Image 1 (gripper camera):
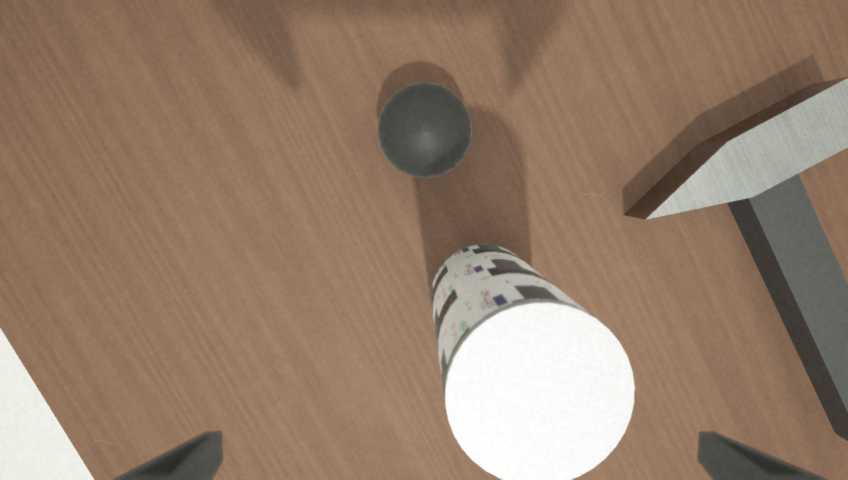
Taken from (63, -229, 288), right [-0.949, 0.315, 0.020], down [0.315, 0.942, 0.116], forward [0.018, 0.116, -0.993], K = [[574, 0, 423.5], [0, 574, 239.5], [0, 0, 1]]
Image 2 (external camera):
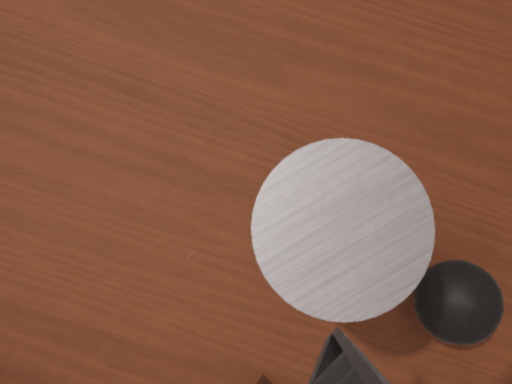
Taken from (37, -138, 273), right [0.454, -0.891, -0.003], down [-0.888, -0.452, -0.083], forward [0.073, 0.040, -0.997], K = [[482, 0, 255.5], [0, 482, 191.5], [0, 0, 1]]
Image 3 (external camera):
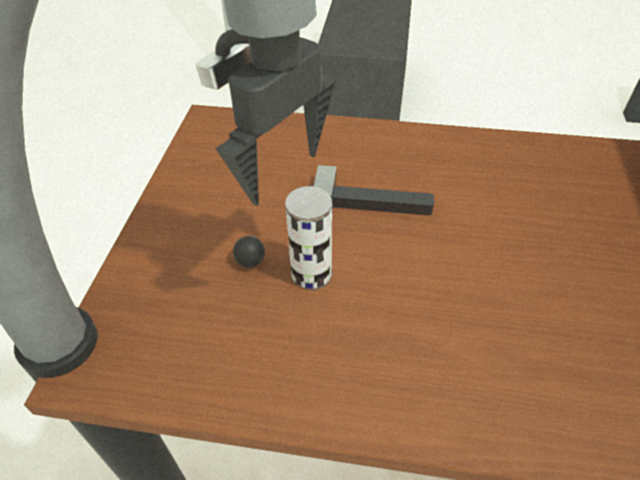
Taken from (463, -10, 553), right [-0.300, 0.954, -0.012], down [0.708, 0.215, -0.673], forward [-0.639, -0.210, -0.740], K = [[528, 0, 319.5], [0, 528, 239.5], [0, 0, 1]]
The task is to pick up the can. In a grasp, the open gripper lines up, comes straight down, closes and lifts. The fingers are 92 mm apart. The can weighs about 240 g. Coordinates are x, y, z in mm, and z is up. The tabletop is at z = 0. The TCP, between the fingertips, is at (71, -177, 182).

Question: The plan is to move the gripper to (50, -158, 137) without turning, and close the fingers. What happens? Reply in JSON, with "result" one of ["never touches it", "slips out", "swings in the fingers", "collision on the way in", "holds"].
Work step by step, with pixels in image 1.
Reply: Open fingertips: (373, 405) and (706, 406)
Their height above the table: 137 mm
Way in: clear.
Between the pads: nothing. They close 3 mm short of it.
Answer: {"result": "never touches it"}
